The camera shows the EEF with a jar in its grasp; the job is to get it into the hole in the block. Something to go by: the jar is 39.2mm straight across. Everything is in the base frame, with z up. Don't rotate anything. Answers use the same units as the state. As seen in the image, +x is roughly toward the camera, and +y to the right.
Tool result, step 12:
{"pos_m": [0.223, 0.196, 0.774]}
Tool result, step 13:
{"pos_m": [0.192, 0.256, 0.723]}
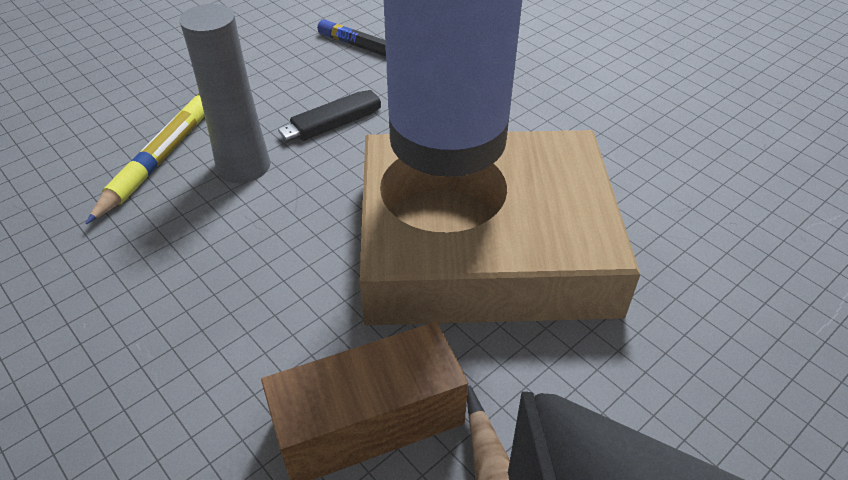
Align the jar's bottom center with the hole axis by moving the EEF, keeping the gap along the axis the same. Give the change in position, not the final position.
[-0.001, -0.001, 0.000]
